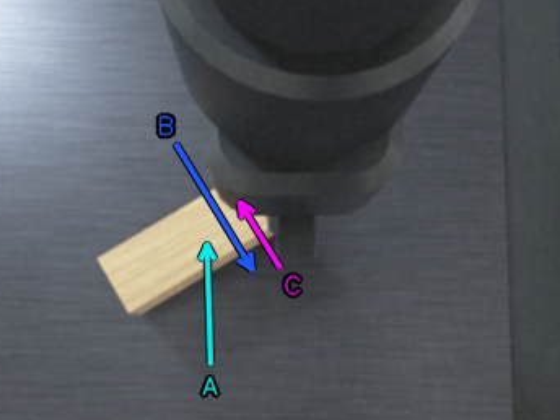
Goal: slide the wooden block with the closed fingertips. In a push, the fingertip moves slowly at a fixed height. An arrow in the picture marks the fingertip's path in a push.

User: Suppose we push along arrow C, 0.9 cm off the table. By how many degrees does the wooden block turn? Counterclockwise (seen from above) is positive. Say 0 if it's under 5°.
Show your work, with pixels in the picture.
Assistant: The push goes from (279, 266) to (240, 202).
In the picture, it goes mostly up.
The center of mass is at (193, 243).
The push's line passes right of the center of mass.
Pushing up, right of the center of mass, turns it counterclockwise.
Answer: 35
